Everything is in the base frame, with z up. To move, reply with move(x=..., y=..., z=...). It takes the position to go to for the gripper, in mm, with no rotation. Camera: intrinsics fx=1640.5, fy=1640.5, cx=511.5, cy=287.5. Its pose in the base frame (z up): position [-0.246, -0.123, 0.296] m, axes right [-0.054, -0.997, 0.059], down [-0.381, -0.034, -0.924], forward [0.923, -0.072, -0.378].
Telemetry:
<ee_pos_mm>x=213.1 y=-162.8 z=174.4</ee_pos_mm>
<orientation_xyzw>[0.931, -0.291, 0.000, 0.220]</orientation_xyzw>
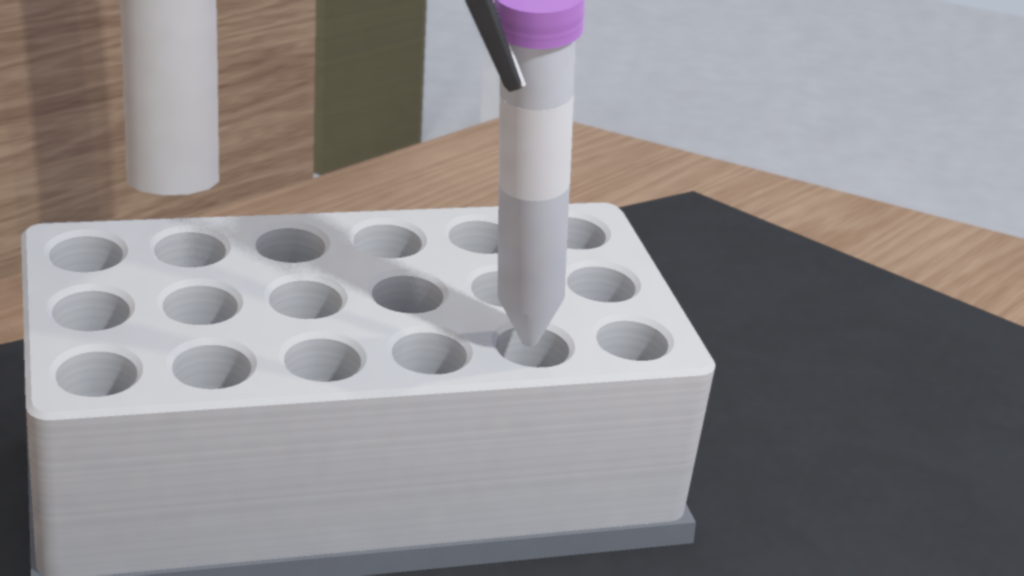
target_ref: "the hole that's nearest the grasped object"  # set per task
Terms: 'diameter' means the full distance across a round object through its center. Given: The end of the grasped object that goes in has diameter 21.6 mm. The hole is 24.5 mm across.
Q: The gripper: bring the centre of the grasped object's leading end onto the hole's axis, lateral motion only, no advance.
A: move(x=215.7, y=-164.4, z=174.8)
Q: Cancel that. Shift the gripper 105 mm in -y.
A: move(x=213.1, y=-267.8, z=174.4)
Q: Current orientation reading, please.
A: [0.931, -0.291, 0.000, 0.220]
